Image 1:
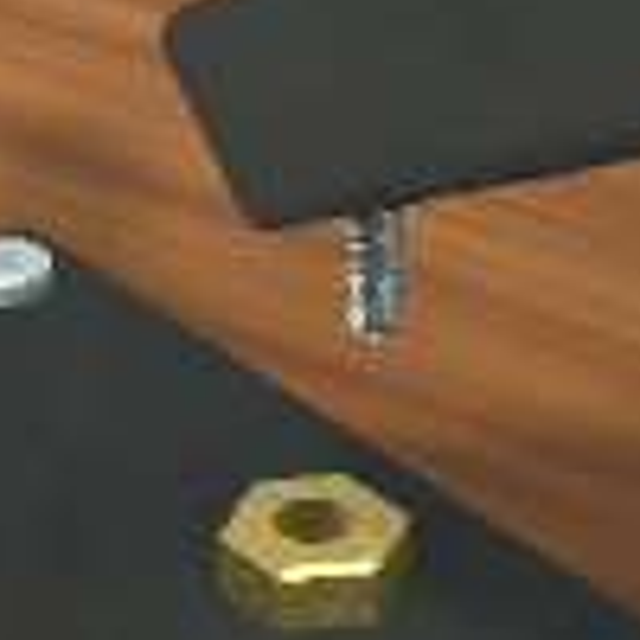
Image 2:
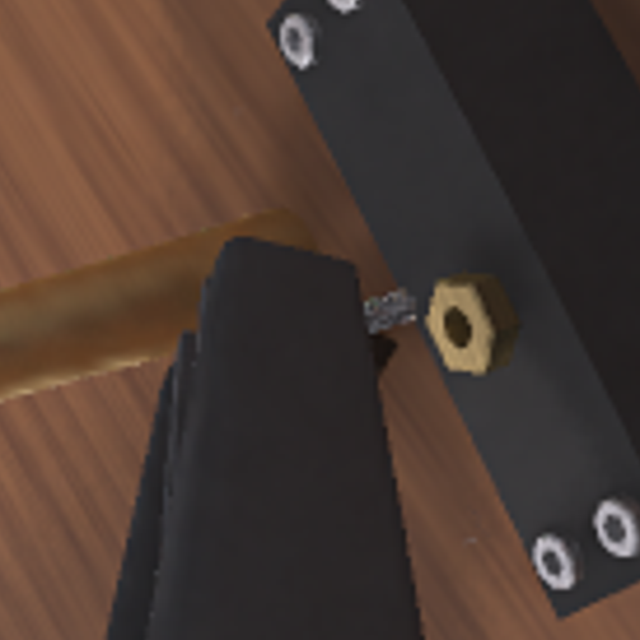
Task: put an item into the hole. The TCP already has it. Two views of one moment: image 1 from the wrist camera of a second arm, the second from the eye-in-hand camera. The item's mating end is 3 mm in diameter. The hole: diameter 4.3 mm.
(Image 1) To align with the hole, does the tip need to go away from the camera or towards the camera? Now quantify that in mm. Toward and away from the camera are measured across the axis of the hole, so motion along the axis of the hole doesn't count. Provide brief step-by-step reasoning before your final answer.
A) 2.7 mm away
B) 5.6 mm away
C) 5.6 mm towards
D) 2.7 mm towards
Image 1: tip at (375, 322), hole at (313, 520)
Image 2: tip at (406, 305), hole at (457, 327)
Let g be the gap along the axis, d the offset away from image 1's camera, and s the offset to the right in image 1
s ≈ 3.2 mm
In image 1 it looks 10.6 mm out along the axis: 0.82 g + 0.57 d - 0.01 s = 10.6
In image 2 it looks -3.5 mm across the axis (down is positive): -0.89 d + 0.46 s = -3.5
Solving: g = 9.1 mm, d = 5.6 mm
Answer: C
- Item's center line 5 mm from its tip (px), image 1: (375, 241)
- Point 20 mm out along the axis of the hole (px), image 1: (313, 190)
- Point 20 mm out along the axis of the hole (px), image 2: (291, 381)
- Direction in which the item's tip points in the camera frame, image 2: [0.84, -0.26, 0.48]
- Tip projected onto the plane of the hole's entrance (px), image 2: (479, 282)
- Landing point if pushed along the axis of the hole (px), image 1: (373, 463)
